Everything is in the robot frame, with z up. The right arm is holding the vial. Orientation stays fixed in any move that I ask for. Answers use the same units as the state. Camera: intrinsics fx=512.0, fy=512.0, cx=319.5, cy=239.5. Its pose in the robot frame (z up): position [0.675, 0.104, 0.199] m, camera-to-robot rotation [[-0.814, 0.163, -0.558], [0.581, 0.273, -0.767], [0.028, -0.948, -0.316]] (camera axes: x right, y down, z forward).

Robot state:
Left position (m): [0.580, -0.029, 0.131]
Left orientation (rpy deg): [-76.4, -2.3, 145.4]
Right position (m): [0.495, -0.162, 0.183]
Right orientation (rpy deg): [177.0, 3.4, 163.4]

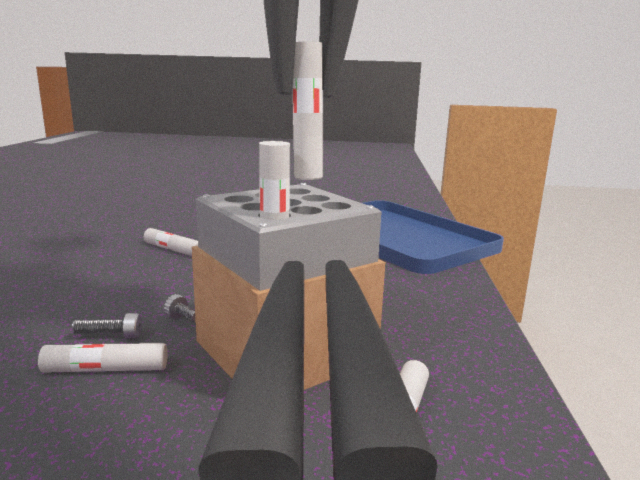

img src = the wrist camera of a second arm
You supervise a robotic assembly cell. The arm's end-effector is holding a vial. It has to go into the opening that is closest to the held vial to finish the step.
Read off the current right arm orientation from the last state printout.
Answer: [177.0, 3.4, 163.4]
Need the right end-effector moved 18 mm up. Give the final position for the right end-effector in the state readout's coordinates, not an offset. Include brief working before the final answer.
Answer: Now at [0.495, -0.162, 0.183]
Move by [0.000, 0.000, 0.018]
x: 0.495 + 0.000 = 0.495
y: -0.162 + 0.000 = -0.162
z: 0.183 + 0.018 = 0.201
So: [0.495, -0.162, 0.201]
